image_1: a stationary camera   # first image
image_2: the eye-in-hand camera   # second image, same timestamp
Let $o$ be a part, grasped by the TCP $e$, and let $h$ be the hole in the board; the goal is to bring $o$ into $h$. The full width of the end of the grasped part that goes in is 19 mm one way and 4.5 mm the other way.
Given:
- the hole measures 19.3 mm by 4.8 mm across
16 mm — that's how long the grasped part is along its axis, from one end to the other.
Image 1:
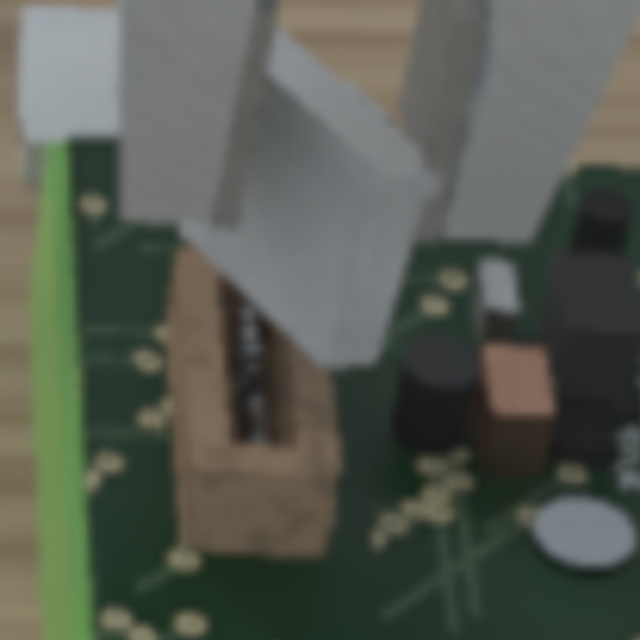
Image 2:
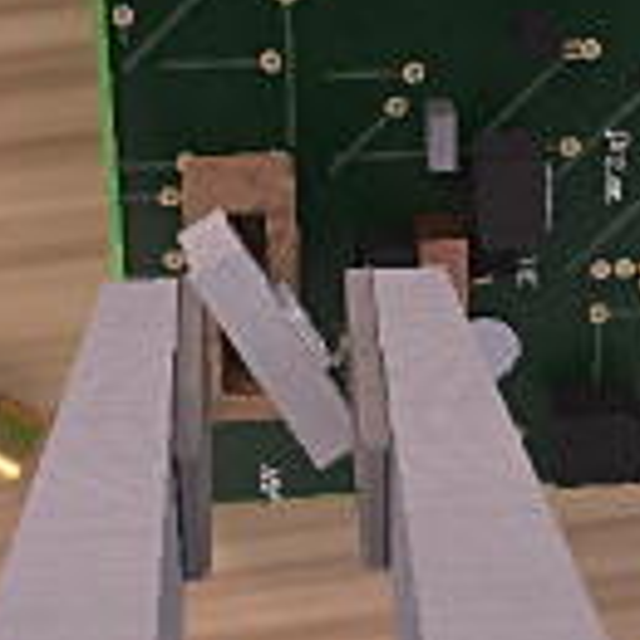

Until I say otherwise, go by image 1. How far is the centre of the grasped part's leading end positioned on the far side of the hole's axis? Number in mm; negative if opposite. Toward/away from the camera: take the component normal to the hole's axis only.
2
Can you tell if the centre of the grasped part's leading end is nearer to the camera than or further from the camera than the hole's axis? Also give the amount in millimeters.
2 mm further
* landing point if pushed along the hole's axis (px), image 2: (253, 284)
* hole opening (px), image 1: (256, 359)
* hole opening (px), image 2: (244, 305)
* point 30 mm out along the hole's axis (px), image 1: (311, 11)
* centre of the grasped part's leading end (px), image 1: (274, 298)
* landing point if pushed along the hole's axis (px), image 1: (268, 340)
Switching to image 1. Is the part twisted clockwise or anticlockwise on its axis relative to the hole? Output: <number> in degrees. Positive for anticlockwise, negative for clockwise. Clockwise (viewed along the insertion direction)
29.0
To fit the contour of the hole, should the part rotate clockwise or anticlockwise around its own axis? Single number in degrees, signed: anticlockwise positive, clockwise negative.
-29.0
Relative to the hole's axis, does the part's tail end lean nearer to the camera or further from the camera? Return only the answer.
further
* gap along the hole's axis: 4 mm
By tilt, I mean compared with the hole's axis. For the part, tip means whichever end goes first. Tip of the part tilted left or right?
Left
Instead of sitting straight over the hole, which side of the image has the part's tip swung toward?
Left
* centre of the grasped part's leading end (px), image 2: (253, 302)
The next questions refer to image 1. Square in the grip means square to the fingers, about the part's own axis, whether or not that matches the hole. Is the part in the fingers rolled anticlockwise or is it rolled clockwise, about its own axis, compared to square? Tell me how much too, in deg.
29.6 degrees anticlockwise
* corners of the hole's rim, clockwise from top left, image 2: (213, 214), (266, 211), (273, 393), (223, 396)
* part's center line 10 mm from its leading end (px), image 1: (310, 175)
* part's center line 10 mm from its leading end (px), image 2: (270, 337)
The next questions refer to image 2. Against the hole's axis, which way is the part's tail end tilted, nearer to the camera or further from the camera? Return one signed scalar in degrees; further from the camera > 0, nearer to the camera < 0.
-9.1
